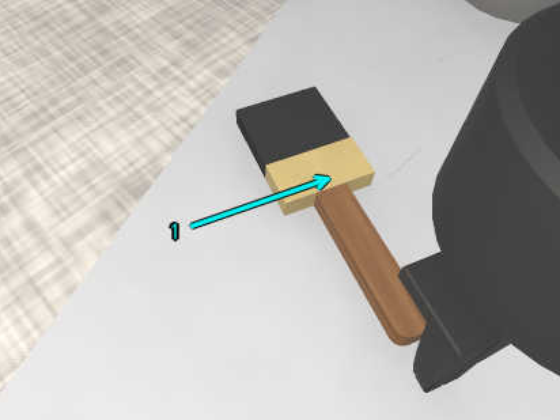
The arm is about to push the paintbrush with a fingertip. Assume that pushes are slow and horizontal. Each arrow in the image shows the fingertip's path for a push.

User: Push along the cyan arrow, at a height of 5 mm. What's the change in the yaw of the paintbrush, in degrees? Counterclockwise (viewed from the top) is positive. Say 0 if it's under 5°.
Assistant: 0
